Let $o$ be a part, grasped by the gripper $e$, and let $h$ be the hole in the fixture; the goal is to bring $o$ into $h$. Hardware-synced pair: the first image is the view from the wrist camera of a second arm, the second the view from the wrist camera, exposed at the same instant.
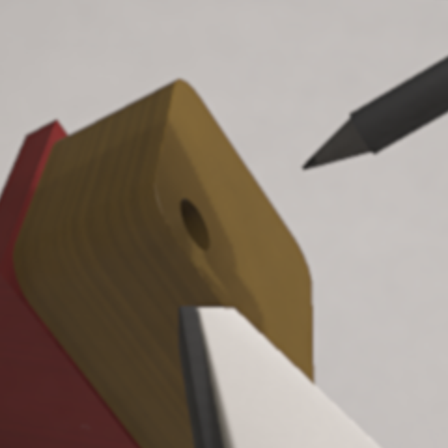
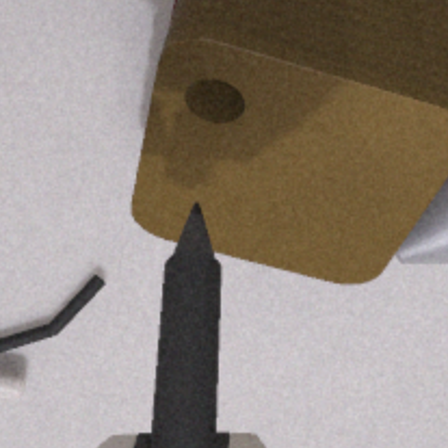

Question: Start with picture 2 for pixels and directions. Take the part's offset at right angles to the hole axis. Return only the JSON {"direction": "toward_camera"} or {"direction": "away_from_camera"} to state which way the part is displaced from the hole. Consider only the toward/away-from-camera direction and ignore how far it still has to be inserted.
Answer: {"direction": "toward_camera"}
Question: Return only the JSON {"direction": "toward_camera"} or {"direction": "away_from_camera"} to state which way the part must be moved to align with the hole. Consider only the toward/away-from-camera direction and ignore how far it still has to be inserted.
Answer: {"direction": "away_from_camera"}
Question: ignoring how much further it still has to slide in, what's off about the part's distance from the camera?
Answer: it's too close
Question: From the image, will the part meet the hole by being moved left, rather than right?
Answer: Yes
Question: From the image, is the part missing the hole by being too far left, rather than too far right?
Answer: No
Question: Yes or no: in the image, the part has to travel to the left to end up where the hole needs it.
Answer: Yes
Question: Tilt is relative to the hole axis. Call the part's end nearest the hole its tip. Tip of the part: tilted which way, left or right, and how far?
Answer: 8° to the left
